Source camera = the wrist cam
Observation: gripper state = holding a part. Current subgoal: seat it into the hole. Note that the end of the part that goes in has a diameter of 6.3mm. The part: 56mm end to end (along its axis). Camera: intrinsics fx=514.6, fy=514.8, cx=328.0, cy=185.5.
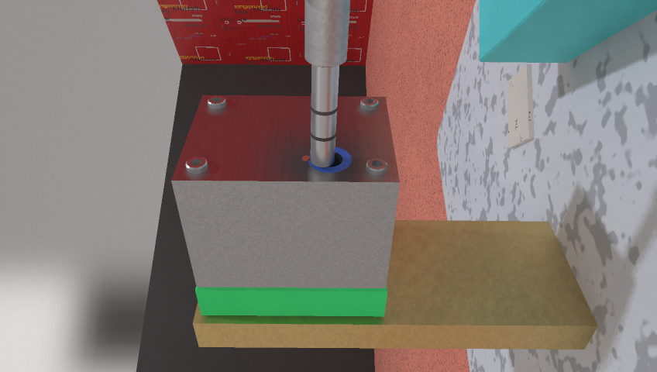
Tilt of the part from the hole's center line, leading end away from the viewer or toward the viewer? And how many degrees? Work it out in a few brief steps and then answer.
If it were straight, the part would be seen about 53° from end-on
It's seen about 53° from end-on
Its rear end leans 53 - 53 = 0°
Answer: 0°

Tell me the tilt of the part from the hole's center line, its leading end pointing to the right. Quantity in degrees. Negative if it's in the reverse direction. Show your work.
Leading end at (322, 162)
30 mm back along its center line: (325, 57)
If it were straight, that would be at (322, 57)
The difference has a component of 3.0 px to the right
At about 4.42 px/mm, that's 3.0 / 4.42 = 0.7 mm
Its rear end leans asin(0.7 / 30) = 1° that way, so its leading end points to the left
Answer: -1

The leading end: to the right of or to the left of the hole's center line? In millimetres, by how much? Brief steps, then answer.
Leading end at (322, 162), hole at (329, 159)
Gap along the axis ≈ 0.2 mm
Pushed straight in, it lands at (322, 163)
Its miss has a component of 7.4 px to the left
Scale that way ≈ 3.77 px/mm
Offset = 7.4 / 3.77 = 2.0 mm
Answer: Left, 2.0 mm

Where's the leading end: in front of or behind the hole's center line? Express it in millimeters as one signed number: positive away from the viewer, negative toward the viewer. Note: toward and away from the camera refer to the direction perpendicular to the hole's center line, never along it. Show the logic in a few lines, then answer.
Leading end at (322, 162), hole at (329, 159)
Gap along the axis ≈ 0.2 mm
Pushed straight in, it lands at (322, 163)
Its miss has a component of 4.2 px toward the viewer
Scale that way ≈ 2.28 px/mm
Offset = 4.2 / 2.28 = 1.8 mm
Answer: -1.8
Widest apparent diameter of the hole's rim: 26 px
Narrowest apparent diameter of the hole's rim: 16 px
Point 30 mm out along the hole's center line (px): (331, 54)
